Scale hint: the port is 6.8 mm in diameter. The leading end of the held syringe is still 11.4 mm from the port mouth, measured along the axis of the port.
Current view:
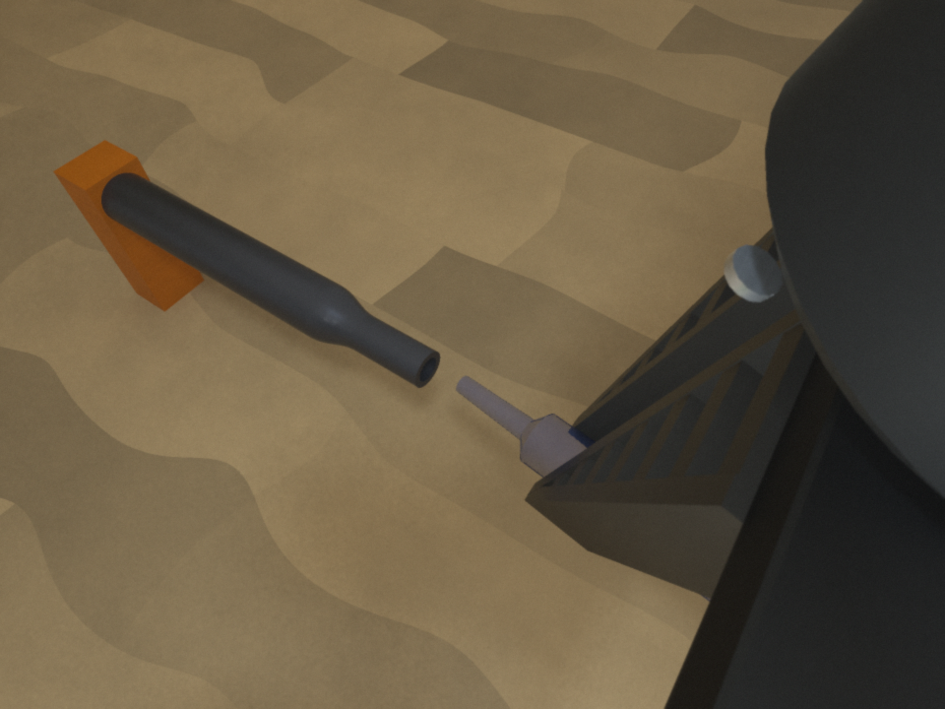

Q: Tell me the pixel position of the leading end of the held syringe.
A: (462, 383)
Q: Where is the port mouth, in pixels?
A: (428, 369)
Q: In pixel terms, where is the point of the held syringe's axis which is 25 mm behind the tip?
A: (544, 442)
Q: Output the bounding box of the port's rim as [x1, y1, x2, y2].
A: [419, 357, 436, 381]
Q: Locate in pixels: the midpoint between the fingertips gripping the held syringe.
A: (582, 481)
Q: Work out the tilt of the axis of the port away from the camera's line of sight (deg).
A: 66.1 degrees
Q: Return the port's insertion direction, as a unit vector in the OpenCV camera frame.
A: [-0.82, -0.44, 0.36]
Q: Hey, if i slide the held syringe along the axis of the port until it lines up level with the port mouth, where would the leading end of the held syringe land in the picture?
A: (424, 362)
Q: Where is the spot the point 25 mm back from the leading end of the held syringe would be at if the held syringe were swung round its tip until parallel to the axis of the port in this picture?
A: (552, 434)
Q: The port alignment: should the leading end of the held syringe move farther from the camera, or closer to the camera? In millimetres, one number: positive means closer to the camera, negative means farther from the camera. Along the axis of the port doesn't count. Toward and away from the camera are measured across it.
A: -4
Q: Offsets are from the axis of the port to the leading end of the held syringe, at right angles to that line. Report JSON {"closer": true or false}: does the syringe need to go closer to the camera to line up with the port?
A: {"closer": false}
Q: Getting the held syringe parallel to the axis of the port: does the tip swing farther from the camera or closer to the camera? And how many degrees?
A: closer, 5.1 degrees
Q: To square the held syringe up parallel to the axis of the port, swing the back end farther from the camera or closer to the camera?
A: farther
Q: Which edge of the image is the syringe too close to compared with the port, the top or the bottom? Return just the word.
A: top
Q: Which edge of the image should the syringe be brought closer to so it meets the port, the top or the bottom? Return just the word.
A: bottom
